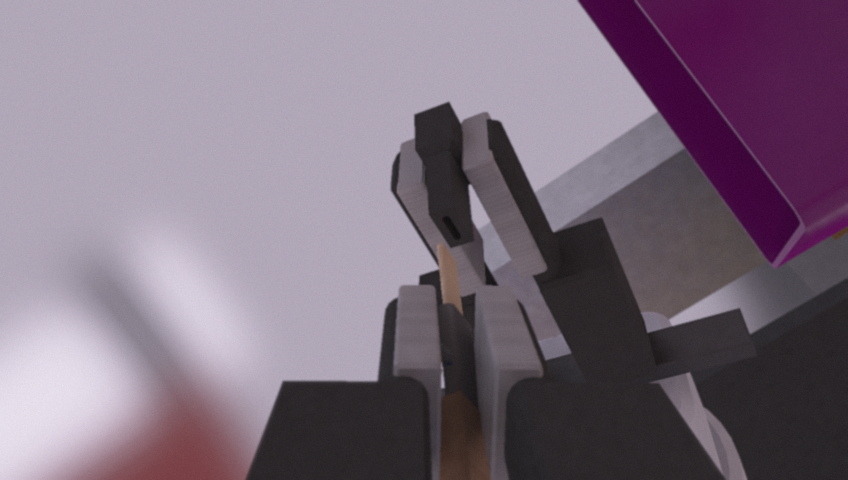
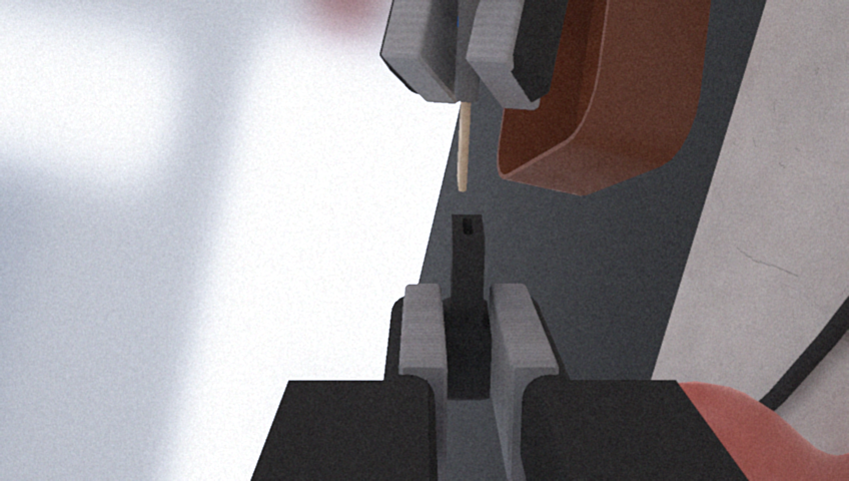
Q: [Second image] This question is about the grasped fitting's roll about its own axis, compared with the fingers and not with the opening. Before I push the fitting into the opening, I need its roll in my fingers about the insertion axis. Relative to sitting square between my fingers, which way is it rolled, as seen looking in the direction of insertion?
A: Counterclockwise

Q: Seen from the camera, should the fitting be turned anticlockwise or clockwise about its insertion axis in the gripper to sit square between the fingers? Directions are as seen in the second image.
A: Clockwise

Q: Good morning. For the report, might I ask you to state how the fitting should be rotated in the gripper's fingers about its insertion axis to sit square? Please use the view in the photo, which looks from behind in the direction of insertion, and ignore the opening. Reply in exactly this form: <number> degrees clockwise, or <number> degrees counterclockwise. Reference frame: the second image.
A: 26 degrees clockwise

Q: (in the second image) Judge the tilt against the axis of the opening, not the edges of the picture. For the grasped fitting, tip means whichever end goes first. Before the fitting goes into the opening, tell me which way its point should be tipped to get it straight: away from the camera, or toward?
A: Toward

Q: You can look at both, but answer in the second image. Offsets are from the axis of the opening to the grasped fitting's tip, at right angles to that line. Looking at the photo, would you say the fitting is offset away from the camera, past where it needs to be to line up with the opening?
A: Yes

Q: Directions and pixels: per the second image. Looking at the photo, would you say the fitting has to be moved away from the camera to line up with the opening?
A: No

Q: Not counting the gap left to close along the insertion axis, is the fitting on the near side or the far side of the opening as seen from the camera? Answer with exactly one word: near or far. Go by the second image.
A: far

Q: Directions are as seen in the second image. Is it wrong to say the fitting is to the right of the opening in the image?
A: Yes

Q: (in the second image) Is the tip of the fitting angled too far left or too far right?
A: Too far left

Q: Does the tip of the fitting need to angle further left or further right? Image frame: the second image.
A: Further right
